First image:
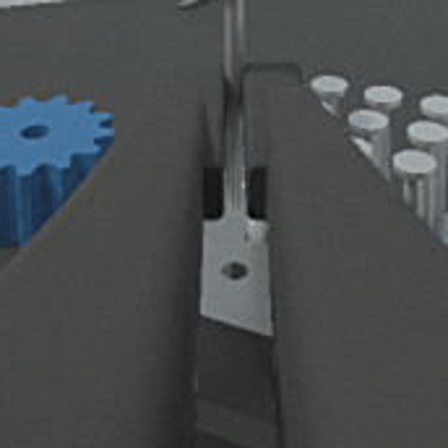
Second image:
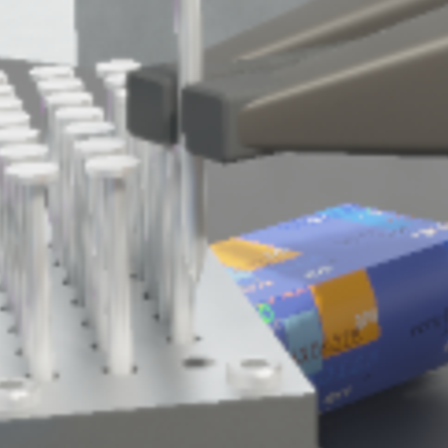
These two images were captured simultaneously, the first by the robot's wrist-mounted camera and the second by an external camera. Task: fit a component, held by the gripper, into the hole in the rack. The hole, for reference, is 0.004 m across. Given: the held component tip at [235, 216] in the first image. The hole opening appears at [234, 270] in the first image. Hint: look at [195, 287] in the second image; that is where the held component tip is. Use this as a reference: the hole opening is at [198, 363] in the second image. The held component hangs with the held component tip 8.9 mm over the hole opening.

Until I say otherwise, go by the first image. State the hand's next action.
It's lined up and straight, so guide it straight in.
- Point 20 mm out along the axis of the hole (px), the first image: [234, 147]
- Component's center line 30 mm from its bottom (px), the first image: [234, 25]
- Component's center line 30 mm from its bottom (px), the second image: [188, 17]
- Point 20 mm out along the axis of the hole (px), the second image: [193, 190]
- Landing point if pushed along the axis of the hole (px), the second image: [197, 362]
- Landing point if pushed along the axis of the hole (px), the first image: [235, 271]
